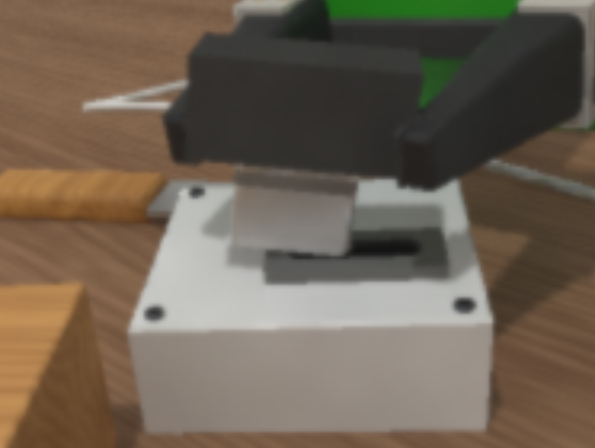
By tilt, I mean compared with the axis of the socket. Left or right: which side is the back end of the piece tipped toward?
Right
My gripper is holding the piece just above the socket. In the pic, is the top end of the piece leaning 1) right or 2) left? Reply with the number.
1
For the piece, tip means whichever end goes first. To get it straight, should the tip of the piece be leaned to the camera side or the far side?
Lean it 4° to the far side.
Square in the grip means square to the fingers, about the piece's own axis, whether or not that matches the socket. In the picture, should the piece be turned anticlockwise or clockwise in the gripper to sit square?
clockwise
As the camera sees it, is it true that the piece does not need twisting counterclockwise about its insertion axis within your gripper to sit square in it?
Yes
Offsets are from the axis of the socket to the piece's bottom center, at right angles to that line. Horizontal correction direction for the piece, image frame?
right
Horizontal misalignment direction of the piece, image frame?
left
